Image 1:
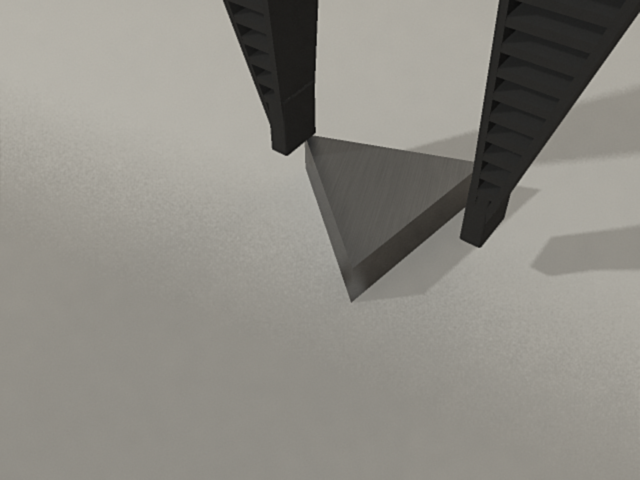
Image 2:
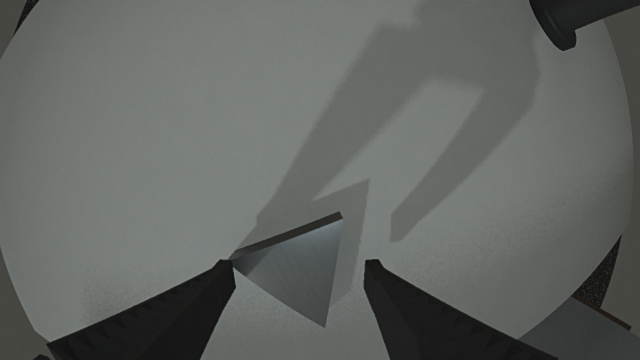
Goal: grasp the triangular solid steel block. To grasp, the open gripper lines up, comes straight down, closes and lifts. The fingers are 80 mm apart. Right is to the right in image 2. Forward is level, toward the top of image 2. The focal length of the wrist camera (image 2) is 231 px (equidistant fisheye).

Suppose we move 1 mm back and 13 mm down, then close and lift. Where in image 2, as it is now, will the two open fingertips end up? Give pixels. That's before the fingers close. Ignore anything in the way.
[239, 266] and [359, 266]

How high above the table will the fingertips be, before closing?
8 mm

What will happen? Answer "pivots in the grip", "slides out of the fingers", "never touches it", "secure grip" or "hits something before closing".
hits something before closing

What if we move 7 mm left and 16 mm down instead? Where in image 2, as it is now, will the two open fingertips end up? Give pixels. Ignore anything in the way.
[231, 263] and [348, 264]

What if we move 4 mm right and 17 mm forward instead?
[236, 249] and [371, 248]

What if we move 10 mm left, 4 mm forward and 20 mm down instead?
[229, 255] and [343, 256]
